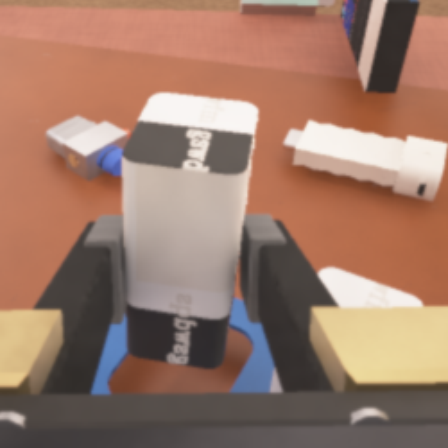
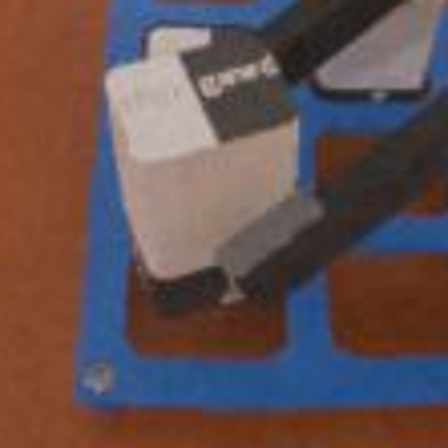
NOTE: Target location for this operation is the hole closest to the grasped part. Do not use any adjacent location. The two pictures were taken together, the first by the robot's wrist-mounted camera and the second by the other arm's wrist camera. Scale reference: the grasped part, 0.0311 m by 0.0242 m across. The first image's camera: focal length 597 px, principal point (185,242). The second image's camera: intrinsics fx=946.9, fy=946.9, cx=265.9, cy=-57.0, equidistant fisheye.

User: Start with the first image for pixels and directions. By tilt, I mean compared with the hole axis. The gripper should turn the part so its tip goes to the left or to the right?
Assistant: So the tip goes to the right.

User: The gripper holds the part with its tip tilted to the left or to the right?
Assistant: The tip is tilted to the left.

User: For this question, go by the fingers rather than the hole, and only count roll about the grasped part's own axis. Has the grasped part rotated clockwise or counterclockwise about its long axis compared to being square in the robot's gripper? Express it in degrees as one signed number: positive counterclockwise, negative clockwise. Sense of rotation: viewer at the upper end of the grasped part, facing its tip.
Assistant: -10

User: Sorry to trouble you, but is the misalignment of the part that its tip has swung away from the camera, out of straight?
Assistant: No

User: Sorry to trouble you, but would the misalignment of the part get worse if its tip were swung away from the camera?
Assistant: No

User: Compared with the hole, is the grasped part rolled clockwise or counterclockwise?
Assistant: counterclockwise

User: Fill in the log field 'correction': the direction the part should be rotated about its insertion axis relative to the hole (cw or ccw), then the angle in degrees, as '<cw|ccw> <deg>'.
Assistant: cw 19

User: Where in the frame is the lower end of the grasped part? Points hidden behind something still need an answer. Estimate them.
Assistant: (183,319)

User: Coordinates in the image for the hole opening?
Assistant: (182,362)

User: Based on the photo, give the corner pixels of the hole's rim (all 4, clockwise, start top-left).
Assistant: (168,298), (261,337), (200,442), (96,389)

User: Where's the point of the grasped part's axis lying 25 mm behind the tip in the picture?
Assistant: (187,244)

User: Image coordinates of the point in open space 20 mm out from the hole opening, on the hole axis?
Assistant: (183,315)

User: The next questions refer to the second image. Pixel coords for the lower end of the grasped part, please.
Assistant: (209,260)

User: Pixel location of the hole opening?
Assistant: (206,302)

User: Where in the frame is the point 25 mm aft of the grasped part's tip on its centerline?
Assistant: (205,194)

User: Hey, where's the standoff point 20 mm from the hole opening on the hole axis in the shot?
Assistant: (210,257)

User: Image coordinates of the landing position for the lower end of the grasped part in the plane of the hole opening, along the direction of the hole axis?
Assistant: (205,302)

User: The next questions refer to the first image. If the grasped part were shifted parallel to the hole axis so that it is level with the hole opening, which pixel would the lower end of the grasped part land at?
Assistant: (182,361)
